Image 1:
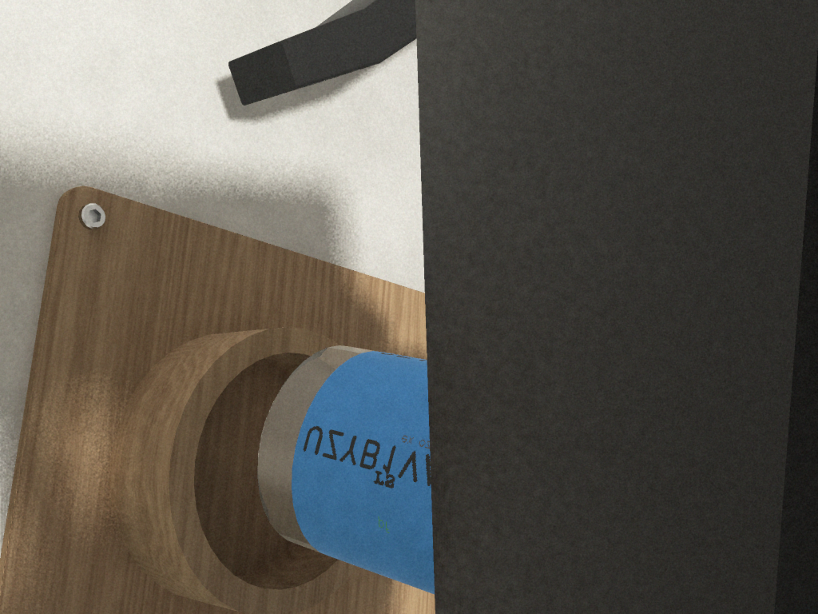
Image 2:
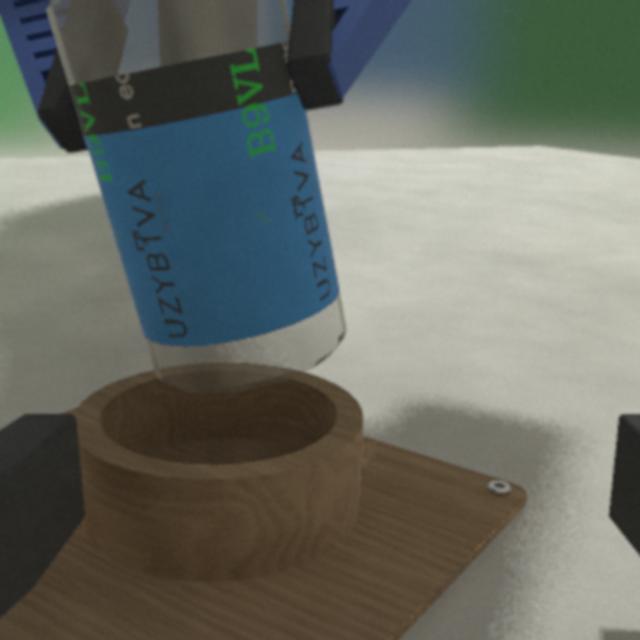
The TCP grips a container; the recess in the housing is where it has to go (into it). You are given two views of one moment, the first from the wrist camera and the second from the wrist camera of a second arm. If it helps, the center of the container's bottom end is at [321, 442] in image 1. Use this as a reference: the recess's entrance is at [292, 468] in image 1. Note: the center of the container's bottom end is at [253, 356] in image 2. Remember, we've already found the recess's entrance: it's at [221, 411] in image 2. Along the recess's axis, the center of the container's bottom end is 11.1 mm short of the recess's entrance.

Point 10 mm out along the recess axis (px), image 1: [329, 471]
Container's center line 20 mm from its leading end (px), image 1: [413, 466]
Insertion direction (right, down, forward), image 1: [-0.75, 0.08, 0.66]
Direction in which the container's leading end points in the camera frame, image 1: [-0.82, -0.11, 0.57]
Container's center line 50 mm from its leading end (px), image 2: [182, 63]
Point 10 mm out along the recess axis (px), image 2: [219, 360]
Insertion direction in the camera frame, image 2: [-0.03, 0.93, 0.38]
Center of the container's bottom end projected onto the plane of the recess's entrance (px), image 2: [253, 411]
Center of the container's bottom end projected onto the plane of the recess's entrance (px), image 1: [281, 440]
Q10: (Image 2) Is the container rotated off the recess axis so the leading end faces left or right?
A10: Right
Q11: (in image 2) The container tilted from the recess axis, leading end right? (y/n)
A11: Yes
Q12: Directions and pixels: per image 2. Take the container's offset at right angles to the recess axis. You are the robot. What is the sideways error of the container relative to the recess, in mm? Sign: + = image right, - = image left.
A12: +6.1 mm
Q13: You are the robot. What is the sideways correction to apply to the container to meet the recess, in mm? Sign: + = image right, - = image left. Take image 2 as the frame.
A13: -6.1 mm
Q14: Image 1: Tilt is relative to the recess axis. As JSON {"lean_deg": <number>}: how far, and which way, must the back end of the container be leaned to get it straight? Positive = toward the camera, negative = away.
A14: {"lean_deg": 9}
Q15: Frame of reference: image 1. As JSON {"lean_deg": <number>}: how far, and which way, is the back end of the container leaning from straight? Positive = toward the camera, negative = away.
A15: {"lean_deg": -9}
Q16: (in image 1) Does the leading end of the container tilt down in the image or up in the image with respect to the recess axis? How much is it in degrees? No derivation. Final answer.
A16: Up, 9°
